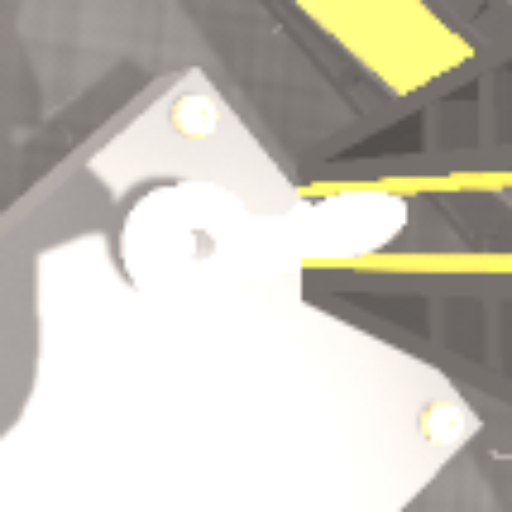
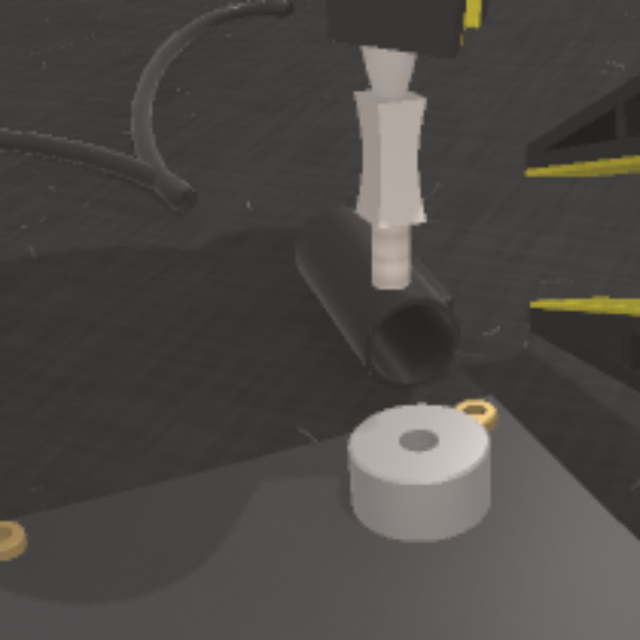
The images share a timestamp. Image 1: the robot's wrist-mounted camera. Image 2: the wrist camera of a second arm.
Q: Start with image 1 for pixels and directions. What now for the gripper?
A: Swing the grasped object's rear end 6° down in the image, pivoting on its tip. Shift the grasped object 1.3 mm up in the image and 2.3 mm away from the camera. Then push it straight in.
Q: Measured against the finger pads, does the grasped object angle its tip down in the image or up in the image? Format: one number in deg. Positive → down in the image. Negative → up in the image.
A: 6
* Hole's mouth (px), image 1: (199, 245)
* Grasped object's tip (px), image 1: (239, 254)
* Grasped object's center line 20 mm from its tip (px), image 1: (298, 238)
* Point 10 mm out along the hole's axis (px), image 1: (223, 244)
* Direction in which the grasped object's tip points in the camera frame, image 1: [-0.35, 0.13, 0.93]
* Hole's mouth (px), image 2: (419, 440)
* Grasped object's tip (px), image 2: (390, 283)
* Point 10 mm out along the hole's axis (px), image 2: (416, 372)
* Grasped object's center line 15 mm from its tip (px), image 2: (390, 159)
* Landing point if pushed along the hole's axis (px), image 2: (398, 443)
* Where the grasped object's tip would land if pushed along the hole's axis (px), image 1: (184, 254)
